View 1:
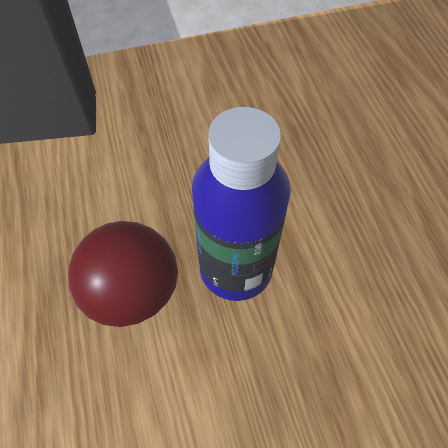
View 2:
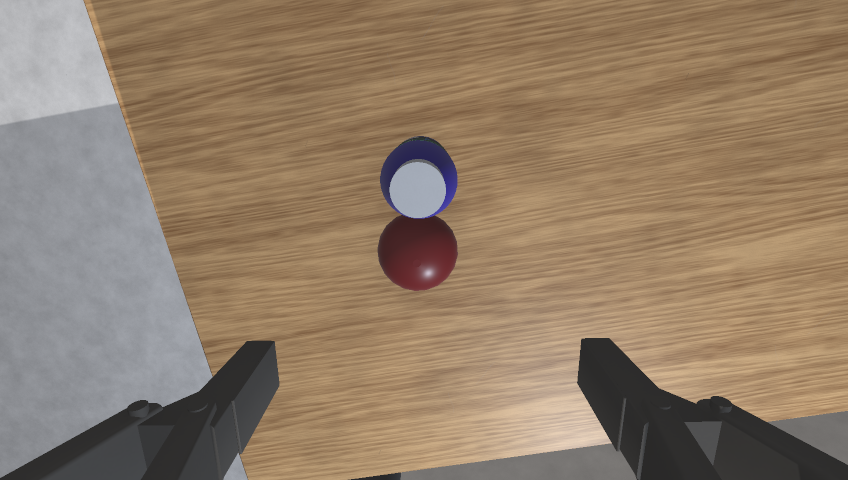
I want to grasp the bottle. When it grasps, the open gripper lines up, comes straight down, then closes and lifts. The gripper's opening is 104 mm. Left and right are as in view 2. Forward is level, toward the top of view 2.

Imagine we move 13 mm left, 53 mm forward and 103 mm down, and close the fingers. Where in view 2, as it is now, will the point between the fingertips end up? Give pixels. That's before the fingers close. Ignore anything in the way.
(403, 173)

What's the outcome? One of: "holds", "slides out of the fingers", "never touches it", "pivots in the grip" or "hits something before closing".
holds
